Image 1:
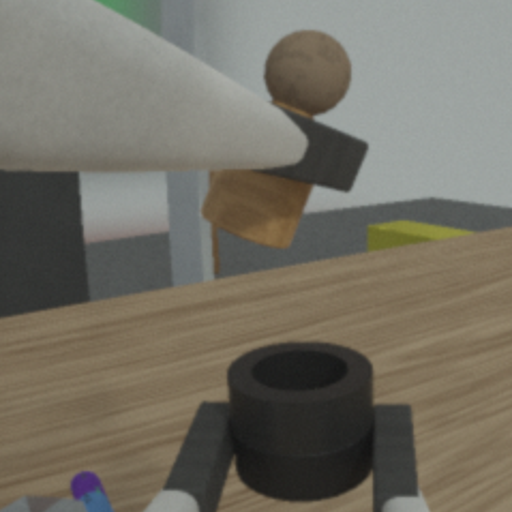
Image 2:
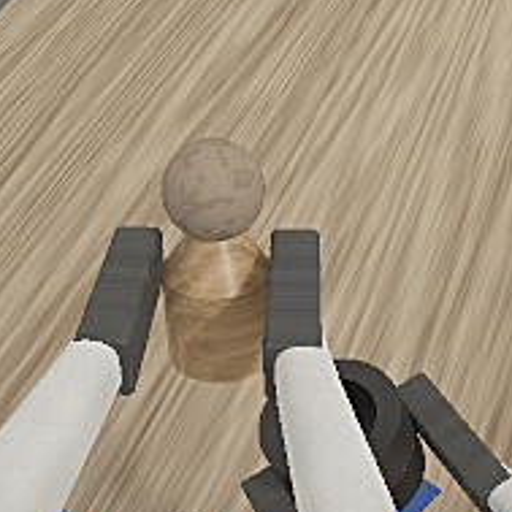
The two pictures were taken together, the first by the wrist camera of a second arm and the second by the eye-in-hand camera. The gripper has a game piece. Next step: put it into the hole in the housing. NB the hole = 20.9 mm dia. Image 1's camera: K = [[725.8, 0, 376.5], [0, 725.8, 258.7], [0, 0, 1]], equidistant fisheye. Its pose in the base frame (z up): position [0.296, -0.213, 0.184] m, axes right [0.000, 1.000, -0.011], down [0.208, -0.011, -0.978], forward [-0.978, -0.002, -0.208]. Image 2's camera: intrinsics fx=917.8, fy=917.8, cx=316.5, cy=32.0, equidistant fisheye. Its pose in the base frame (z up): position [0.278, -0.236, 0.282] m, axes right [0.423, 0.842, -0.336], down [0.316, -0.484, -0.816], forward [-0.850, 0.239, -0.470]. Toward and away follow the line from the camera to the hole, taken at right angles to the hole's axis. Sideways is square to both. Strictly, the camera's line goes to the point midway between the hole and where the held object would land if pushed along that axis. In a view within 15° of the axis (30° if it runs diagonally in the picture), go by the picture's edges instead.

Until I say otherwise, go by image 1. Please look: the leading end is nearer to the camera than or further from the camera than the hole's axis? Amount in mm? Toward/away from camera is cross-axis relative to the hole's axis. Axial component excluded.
Further, 6.9 mm
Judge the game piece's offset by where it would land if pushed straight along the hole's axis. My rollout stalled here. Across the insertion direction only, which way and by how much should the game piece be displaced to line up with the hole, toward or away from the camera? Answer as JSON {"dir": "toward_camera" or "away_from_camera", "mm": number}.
{"dir": "toward_camera", "mm": 6.9}
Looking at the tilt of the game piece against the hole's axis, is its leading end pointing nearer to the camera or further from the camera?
Nearer
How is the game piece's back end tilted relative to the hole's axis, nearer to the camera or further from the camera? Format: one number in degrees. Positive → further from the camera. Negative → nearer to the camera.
+3.6
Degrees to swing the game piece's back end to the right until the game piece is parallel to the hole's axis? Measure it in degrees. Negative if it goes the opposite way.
-23.6
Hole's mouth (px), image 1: (299, 369)
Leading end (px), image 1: (244, 229)
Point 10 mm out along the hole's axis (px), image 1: (298, 325)
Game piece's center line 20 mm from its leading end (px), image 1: (279, 141)
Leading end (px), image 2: (221, 352)
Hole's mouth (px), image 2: (328, 418)
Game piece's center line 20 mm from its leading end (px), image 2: (216, 264)
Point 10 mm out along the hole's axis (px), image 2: (314, 394)
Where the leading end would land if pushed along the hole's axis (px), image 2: (272, 429)
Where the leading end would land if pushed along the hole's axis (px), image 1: (251, 358)
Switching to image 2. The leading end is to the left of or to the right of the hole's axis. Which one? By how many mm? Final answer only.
Left, 11.4 mm
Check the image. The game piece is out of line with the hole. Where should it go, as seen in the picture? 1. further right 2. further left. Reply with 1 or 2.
1
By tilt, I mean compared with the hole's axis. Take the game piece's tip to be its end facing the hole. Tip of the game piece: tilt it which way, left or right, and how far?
22.6° to the right
